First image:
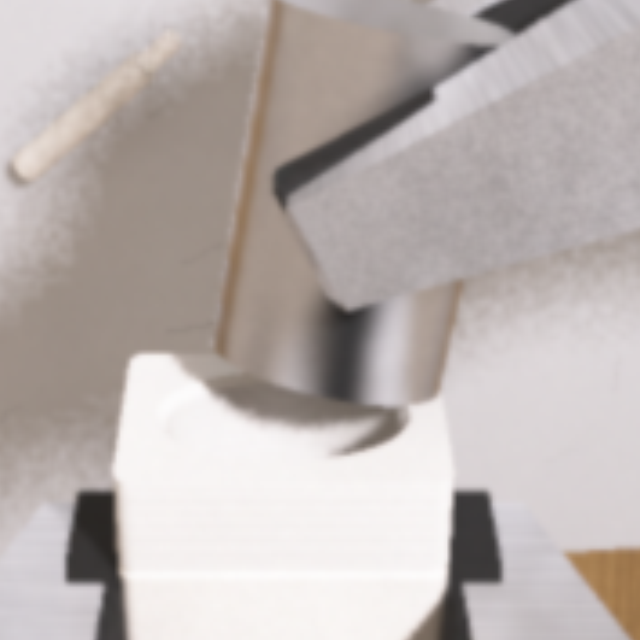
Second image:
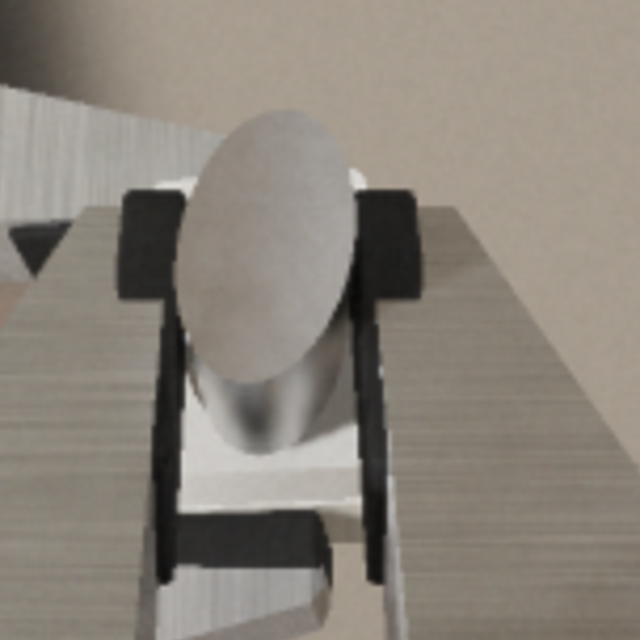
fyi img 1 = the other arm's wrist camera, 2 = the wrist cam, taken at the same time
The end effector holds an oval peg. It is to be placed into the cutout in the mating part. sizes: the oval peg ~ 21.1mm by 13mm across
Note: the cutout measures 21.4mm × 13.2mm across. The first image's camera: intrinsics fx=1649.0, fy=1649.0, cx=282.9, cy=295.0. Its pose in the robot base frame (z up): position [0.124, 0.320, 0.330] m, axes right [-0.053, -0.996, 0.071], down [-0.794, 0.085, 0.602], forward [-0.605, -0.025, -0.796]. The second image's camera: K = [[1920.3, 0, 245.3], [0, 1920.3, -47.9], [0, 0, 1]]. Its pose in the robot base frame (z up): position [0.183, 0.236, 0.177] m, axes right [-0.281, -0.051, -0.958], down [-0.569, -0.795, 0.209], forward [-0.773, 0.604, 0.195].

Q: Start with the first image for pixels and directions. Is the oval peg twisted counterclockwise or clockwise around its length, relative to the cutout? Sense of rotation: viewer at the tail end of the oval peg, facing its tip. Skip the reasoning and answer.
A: clockwise

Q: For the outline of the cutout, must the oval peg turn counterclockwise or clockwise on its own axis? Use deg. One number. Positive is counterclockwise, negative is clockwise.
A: 13

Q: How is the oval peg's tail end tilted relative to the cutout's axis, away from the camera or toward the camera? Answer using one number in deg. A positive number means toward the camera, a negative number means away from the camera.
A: -7

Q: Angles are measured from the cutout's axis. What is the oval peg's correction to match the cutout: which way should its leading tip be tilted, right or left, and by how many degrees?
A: Right, 9 degrees

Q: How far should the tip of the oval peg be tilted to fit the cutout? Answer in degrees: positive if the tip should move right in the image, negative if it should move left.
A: +9°

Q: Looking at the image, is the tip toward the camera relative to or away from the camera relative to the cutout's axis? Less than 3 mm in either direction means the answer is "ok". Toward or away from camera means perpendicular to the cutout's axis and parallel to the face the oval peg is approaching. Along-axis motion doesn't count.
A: ok

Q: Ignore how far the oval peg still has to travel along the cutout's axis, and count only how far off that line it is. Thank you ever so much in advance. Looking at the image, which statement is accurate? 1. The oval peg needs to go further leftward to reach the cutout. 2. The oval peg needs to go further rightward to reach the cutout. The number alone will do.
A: 1

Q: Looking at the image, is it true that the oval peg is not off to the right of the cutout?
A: No

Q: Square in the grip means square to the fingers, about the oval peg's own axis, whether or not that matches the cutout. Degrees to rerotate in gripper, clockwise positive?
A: -12°

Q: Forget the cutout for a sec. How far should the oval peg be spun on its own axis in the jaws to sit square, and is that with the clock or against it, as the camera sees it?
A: 12 degrees against the clock

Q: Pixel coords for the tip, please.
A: (325, 365)

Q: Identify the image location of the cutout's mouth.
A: (283, 414)

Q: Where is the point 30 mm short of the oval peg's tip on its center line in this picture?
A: (387, 43)

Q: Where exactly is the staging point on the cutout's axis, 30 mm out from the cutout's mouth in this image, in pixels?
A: (283, 105)

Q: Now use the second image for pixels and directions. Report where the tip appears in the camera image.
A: (273, 337)

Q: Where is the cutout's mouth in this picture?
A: (257, 316)

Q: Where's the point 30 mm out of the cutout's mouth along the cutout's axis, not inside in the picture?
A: (204, 171)

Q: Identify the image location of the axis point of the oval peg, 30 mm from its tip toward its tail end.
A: (266, 251)

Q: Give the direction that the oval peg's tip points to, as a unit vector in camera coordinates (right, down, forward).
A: [0.03, 0.40, 0.91]

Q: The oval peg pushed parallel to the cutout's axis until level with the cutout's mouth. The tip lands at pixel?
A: (279, 353)

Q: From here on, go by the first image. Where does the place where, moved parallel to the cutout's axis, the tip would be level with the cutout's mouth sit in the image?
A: (324, 401)

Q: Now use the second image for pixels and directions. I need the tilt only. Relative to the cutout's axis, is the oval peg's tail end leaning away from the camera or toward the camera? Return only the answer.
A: toward

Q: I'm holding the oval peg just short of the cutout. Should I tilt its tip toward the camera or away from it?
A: Toward the camera.
